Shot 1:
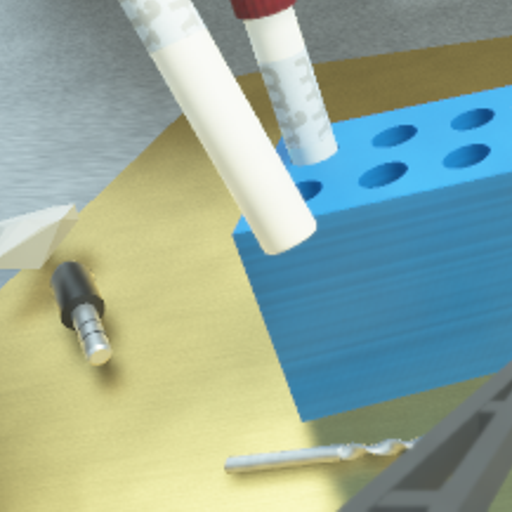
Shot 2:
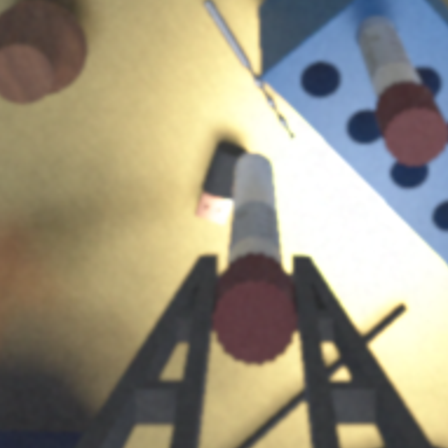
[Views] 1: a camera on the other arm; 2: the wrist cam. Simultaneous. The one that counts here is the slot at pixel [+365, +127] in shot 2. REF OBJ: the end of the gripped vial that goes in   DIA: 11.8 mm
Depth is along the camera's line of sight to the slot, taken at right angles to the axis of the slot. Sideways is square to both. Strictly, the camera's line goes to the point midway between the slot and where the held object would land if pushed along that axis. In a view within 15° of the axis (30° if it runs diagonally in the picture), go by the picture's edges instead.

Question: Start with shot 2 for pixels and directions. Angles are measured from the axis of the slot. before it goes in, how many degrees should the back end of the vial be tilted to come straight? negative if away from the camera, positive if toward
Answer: -18°
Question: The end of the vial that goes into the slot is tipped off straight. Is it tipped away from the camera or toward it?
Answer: away
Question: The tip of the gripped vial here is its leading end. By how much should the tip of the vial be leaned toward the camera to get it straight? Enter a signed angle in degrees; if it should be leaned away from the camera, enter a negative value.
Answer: 18°
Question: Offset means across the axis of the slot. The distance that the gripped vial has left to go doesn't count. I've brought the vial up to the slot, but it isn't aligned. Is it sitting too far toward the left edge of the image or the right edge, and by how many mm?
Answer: The left edge, 35 mm
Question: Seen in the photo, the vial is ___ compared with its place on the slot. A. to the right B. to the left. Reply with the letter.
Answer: B
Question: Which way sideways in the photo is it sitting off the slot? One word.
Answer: left
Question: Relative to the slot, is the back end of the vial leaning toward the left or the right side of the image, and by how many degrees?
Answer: Toward the right side, 2 degrees
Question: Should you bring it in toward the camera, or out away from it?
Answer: In toward the camera
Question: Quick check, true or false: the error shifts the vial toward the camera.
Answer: False
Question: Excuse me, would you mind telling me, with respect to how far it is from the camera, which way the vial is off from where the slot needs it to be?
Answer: Too far from the camera
